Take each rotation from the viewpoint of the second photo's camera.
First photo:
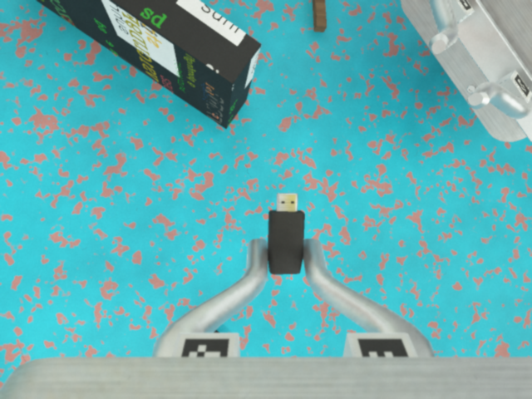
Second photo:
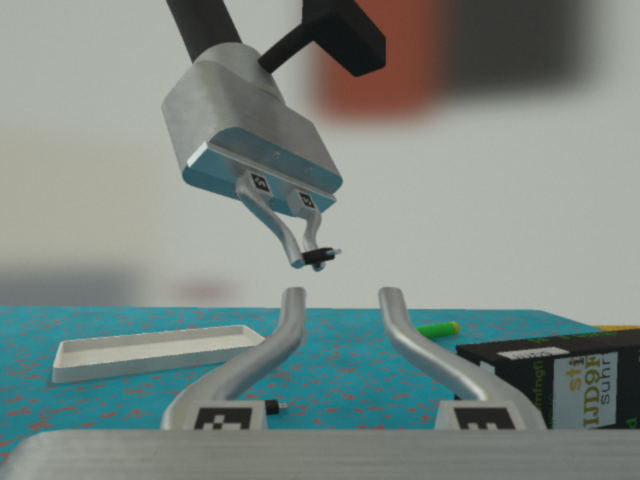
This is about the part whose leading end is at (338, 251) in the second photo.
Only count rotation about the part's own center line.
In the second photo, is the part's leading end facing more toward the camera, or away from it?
toward
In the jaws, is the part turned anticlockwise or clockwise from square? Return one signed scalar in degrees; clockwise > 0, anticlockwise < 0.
-9
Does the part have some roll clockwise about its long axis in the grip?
no
